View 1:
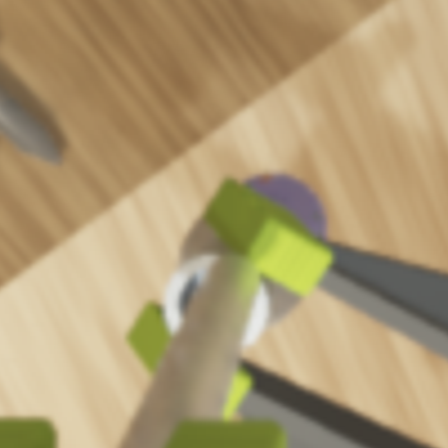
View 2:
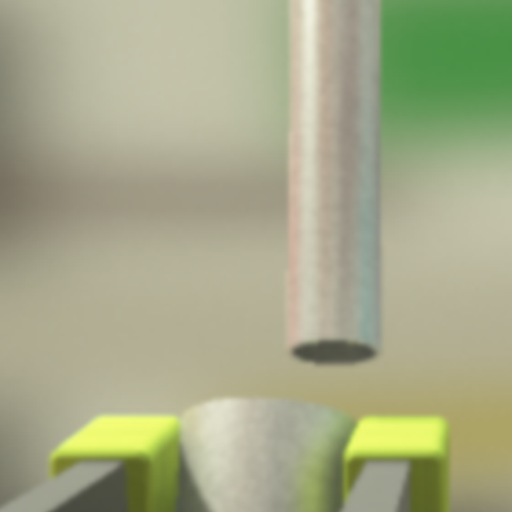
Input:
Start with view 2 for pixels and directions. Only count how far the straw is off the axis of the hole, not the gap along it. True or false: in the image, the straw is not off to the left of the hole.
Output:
True

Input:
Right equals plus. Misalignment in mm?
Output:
6.3 mm

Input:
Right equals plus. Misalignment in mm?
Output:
6.3 mm

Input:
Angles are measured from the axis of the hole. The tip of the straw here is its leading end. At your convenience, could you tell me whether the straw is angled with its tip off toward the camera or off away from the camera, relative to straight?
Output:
Away

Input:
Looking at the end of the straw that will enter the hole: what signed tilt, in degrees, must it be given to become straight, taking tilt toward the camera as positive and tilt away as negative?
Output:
2°

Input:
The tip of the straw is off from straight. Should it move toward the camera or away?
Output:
toward

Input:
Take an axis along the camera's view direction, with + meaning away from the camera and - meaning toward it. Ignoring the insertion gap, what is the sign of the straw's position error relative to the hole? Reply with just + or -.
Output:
-

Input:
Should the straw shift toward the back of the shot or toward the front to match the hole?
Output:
Toward the back

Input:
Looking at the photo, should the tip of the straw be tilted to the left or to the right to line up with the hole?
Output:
To the left.
